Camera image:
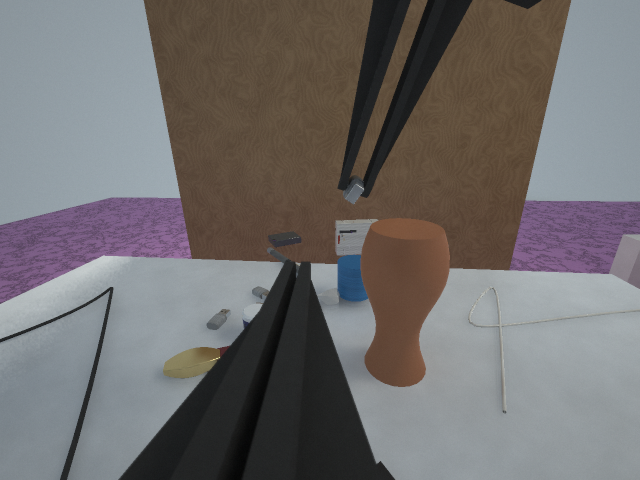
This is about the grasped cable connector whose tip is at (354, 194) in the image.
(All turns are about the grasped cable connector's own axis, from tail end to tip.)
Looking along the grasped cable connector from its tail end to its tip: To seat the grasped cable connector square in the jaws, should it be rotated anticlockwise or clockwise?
clockwise
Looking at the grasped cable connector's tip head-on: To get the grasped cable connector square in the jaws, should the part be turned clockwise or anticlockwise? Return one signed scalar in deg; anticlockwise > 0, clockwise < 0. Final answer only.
15
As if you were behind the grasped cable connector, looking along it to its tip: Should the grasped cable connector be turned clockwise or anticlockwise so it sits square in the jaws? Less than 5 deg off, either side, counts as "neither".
clockwise
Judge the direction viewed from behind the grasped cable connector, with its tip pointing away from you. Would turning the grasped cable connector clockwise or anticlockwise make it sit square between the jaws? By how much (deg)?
clockwise, 15 deg
